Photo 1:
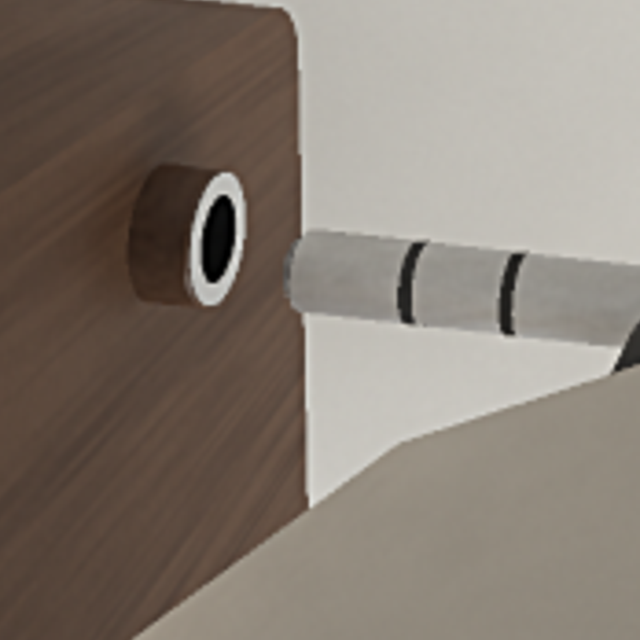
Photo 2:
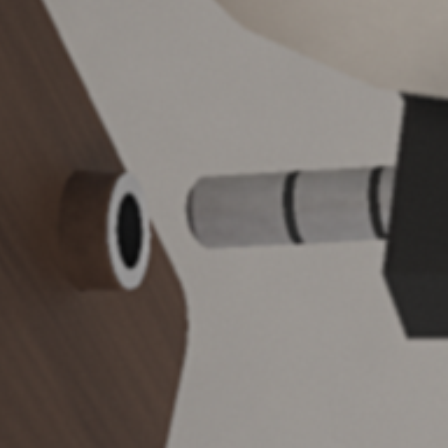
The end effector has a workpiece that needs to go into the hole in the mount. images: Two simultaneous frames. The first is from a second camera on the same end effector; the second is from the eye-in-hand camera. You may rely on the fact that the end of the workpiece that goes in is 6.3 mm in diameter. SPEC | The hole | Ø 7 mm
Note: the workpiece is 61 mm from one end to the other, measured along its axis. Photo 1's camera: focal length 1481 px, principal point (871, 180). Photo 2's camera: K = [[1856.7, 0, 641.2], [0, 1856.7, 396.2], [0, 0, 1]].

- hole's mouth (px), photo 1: (218, 238)
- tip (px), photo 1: (295, 269)
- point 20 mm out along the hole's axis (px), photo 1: (478, 265)
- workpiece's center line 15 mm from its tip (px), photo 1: (491, 291)
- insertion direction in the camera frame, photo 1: [-0.99, -0.10, -0.05]
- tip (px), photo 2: (195, 213)
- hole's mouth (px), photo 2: (129, 231)
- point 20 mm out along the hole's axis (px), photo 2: (348, 232)
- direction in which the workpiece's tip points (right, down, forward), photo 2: [-0.99, 0.04, 0.13]
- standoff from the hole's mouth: 7 mm
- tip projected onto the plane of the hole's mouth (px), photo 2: (117, 212)
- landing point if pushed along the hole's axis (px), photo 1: (201, 259)
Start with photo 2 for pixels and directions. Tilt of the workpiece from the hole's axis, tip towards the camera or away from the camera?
away
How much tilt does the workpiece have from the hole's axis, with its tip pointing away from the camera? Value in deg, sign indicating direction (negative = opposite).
2
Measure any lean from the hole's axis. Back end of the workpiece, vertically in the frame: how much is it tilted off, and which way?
3°, up
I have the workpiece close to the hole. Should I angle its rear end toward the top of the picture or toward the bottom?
Bottom
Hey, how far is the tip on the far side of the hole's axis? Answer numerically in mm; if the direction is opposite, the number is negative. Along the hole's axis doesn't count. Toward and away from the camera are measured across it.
-3
